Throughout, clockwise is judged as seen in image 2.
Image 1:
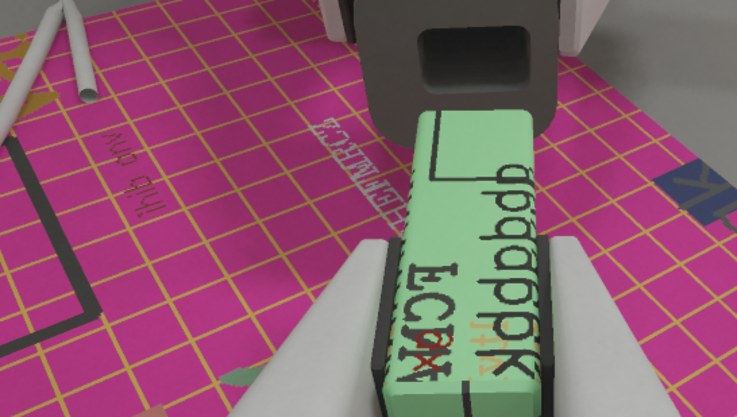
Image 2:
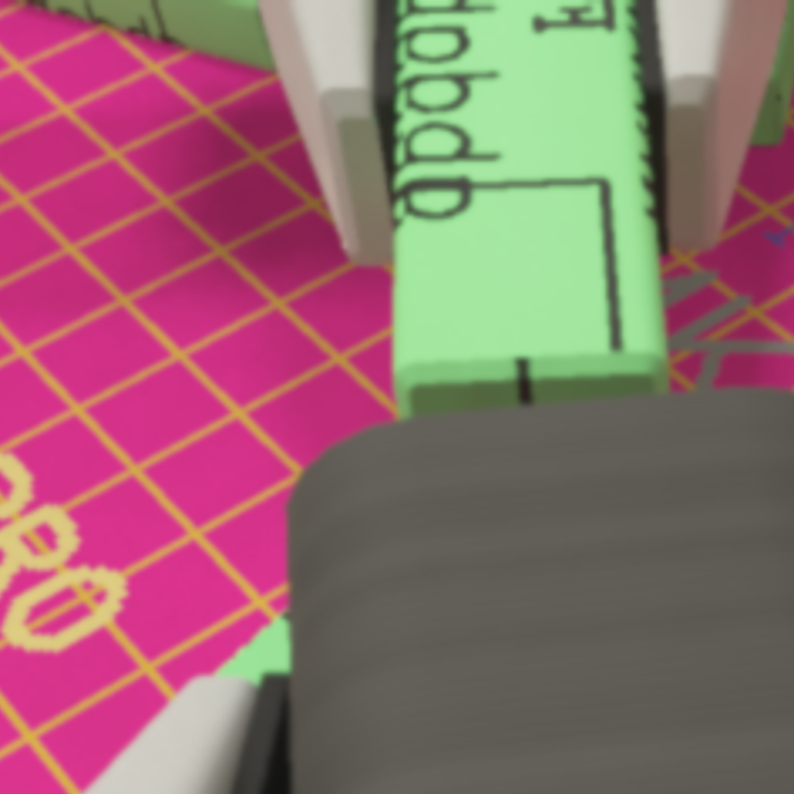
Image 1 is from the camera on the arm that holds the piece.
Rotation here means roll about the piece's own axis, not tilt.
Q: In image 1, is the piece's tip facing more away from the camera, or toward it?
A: away
